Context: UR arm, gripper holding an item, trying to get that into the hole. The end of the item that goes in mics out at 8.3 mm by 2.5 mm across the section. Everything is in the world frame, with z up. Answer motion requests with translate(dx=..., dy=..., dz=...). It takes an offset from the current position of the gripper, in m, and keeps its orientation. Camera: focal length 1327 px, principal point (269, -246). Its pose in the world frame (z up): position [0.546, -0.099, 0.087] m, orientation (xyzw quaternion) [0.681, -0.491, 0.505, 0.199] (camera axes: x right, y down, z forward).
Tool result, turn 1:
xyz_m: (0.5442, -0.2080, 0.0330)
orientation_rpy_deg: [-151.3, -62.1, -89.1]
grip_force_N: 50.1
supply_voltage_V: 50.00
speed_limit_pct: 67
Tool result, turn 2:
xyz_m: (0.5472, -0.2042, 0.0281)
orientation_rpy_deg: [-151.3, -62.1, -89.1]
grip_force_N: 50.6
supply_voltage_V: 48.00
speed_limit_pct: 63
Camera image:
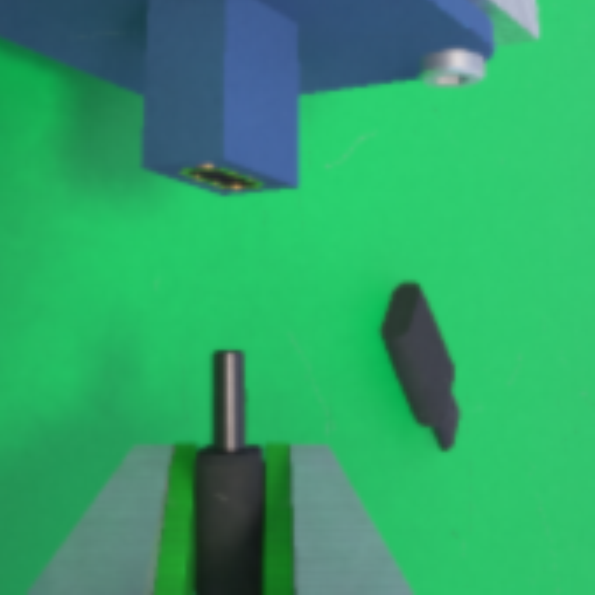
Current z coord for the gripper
0.0281
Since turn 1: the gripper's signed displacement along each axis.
(0.0030, 0.0038, -0.0049)
